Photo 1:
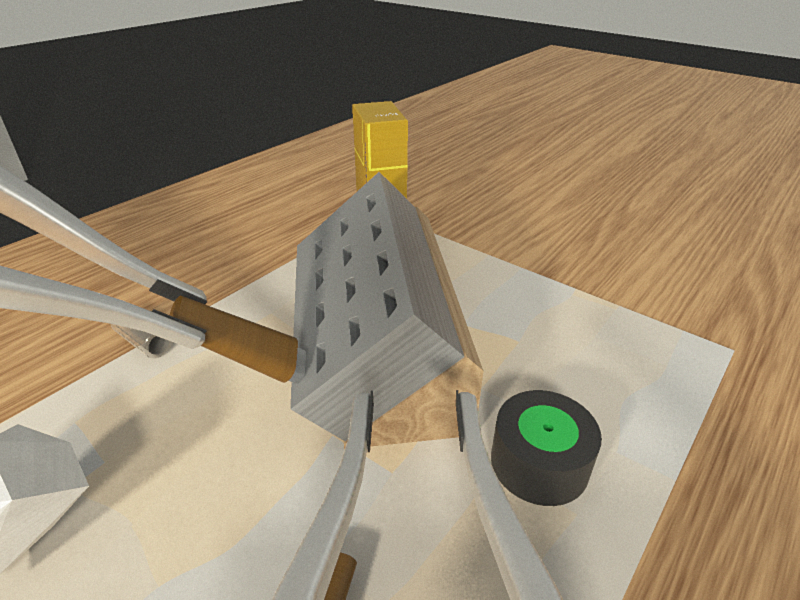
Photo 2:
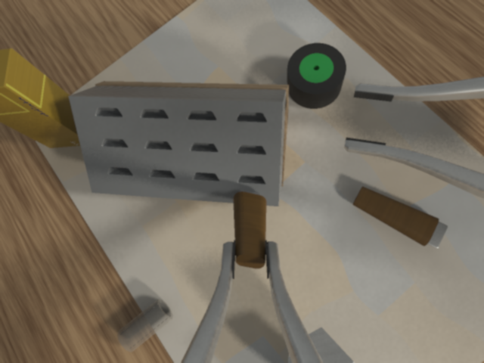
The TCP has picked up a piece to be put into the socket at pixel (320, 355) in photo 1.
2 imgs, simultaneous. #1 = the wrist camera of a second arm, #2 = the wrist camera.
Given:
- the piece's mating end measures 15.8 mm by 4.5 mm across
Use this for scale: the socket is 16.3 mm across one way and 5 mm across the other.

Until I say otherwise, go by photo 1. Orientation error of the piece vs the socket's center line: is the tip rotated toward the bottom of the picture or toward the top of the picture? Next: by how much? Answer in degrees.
9.3 degrees up
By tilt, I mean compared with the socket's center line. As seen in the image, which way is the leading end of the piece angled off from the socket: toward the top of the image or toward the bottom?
top
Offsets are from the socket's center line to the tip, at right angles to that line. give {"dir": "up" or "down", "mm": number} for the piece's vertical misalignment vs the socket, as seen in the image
{"dir": "down", "mm": 7}
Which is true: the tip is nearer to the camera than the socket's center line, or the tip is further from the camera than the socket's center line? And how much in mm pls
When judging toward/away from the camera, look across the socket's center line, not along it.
6 mm further
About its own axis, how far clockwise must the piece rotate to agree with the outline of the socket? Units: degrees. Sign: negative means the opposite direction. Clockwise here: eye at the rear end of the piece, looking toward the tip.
-15.3
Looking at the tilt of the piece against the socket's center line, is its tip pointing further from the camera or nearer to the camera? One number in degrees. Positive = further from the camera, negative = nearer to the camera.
4.1
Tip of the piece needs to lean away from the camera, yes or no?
No
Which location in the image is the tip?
(302, 365)
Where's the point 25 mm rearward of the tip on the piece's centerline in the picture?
(248, 343)
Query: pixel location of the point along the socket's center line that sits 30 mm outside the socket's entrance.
(260, 315)
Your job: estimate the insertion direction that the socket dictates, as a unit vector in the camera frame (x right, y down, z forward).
[0.65, 0.55, 0.52]
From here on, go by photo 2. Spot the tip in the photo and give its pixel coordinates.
(249, 194)
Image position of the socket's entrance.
(251, 179)
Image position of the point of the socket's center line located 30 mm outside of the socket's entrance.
(243, 206)
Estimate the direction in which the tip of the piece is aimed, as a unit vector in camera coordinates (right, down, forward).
[0.01, -0.53, 0.85]
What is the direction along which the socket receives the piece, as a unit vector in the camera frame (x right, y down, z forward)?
[0.16, -0.45, 0.88]
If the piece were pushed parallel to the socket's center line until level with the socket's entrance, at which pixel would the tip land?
(250, 193)
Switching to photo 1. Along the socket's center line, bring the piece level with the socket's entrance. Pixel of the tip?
(305, 366)
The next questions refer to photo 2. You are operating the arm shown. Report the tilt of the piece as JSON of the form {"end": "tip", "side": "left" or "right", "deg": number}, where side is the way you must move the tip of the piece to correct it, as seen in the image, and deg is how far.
{"end": "tip", "side": "right", "deg": 9.7}
